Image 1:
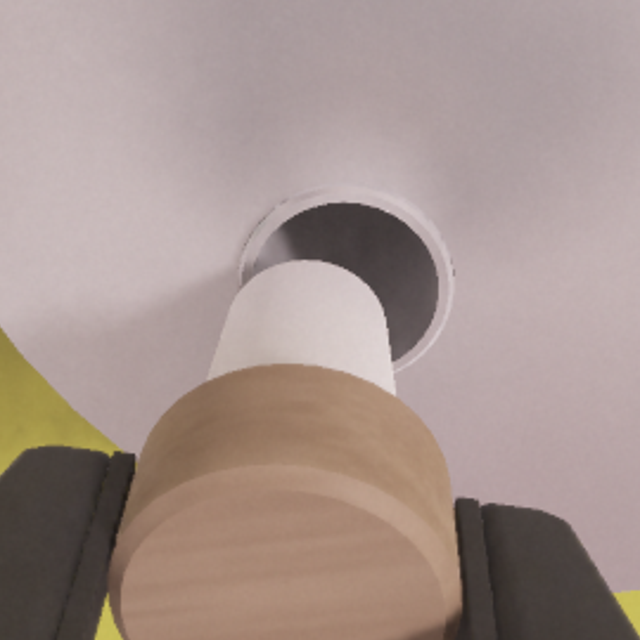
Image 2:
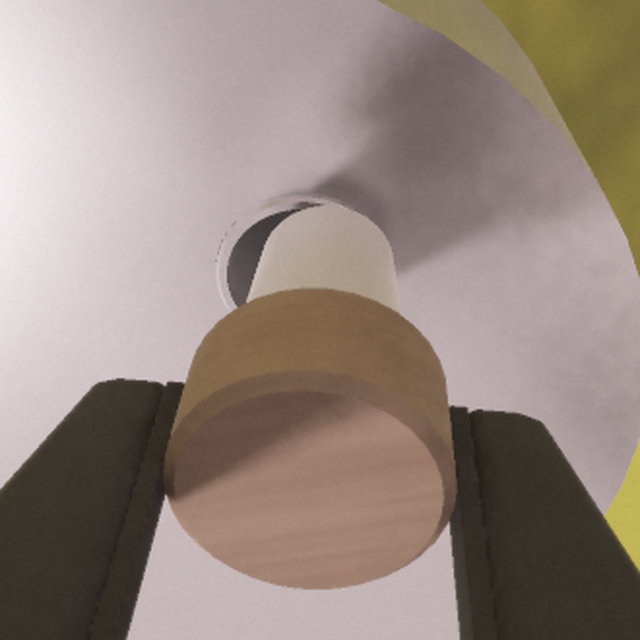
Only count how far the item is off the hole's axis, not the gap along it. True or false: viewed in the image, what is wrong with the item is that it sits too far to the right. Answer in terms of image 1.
False

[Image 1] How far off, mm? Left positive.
2.6 mm

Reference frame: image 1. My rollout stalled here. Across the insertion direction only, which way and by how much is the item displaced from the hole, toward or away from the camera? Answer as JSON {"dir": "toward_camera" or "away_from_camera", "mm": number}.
{"dir": "away_from_camera", "mm": 3.0}

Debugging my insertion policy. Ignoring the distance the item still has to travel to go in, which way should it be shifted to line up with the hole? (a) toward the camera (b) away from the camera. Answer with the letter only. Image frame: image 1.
a

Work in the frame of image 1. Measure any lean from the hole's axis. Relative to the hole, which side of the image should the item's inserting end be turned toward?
Right
